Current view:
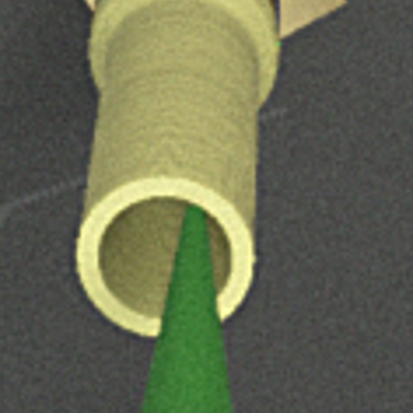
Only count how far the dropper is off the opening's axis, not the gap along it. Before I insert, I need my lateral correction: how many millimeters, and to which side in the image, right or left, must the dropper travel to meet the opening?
2.2 mm, left
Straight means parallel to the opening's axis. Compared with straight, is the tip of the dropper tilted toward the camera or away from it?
The tip is tilted 6.5° toward the camera.
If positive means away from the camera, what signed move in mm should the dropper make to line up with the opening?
+6.4 mm
